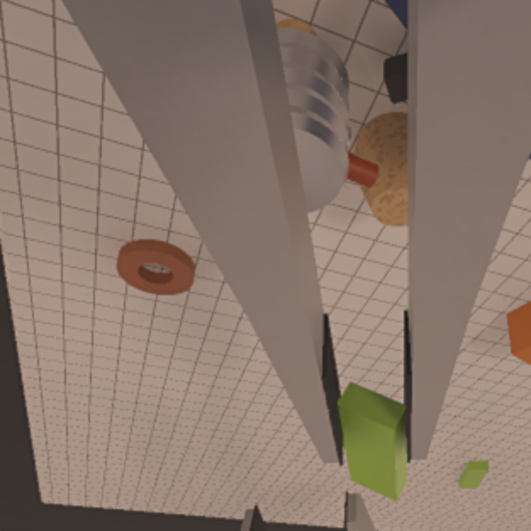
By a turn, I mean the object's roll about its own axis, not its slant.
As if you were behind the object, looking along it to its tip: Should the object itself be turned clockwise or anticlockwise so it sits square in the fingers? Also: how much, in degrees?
Anticlockwise, 28.3°

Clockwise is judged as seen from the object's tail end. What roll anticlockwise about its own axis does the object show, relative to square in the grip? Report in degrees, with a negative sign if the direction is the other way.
-28.3

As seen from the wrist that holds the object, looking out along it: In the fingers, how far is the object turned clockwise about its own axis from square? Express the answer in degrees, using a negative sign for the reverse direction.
+28.3
